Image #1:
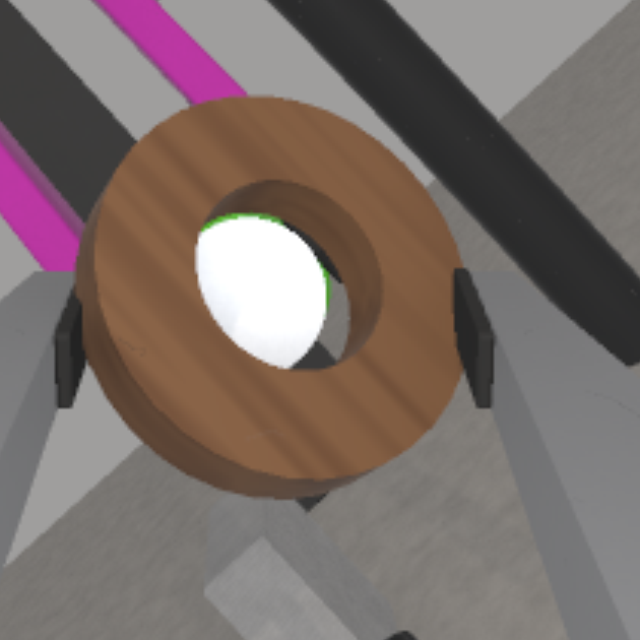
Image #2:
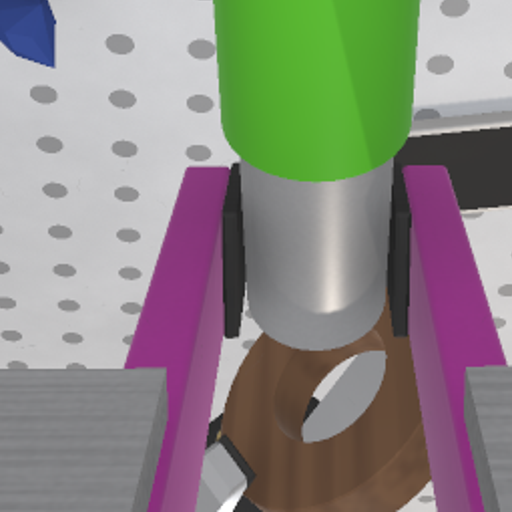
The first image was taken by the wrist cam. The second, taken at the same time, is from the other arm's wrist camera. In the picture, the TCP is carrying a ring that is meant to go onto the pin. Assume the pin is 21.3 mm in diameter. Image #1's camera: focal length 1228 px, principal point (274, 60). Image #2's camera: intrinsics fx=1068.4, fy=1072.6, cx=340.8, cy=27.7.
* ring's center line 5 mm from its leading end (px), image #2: (344, 395)
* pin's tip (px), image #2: (316, 293)
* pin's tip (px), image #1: (247, 297)
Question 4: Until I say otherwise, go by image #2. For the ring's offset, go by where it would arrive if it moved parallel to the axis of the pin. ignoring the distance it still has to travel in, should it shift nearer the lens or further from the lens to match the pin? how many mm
nearer the lens, 1.0 mm
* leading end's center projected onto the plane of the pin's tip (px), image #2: (329, 287)
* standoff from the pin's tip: 22.9 mm
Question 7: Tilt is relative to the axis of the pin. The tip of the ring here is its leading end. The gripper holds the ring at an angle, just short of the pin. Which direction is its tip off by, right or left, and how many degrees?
Left, 33 degrees
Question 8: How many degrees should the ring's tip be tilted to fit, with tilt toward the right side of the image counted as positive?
33°
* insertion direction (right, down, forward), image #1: [0.00, 0.15, 0.99]
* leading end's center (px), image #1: (262, 300)
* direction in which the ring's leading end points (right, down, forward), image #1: [-0.37, 0.51, 0.77]
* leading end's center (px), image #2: (328, 379)
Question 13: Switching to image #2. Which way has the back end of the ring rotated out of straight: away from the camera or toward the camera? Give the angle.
Toward the camera, 2°
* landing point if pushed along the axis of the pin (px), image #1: (263, 292)
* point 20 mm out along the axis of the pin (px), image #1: (243, 305)
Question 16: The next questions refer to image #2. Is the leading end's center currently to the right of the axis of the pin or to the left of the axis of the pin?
right
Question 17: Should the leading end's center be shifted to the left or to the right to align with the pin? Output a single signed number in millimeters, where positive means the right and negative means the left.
-2.1
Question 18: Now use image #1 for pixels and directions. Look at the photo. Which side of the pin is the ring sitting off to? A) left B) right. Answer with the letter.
B
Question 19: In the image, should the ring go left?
Yes
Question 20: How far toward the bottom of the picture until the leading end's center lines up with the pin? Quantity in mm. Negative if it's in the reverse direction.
+0.7
